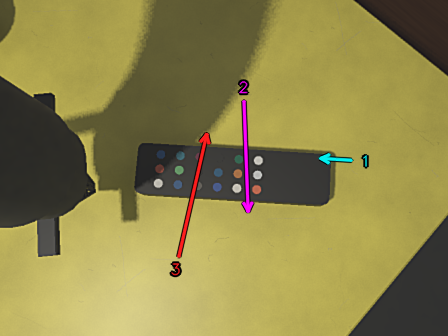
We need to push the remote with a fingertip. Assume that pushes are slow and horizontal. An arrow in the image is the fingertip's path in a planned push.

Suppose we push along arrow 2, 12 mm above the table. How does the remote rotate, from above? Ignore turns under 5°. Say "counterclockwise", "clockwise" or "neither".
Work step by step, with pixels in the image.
The push goes from (244, 101) to (248, 211).
In the image, it goes mostly down.
The center of mass is at (233, 175).
The push's line passes right of the center of mass.
Pushing down, right of the center of mass, turns it clockwise.
Answer: clockwise
